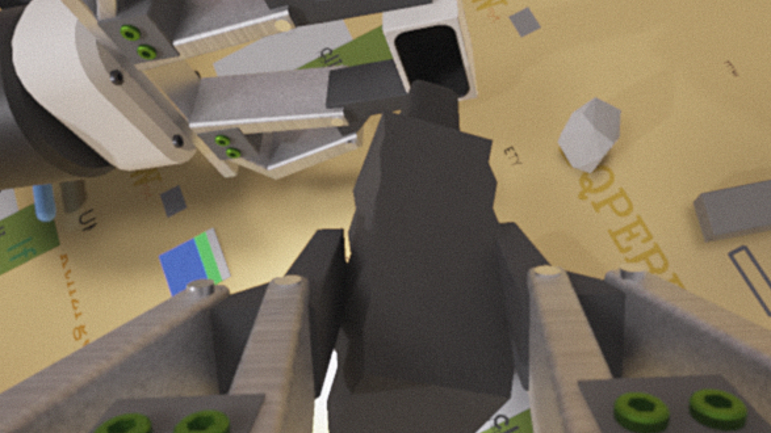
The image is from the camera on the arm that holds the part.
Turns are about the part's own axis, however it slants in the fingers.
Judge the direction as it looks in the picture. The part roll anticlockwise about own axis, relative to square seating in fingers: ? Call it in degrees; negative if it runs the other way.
-20
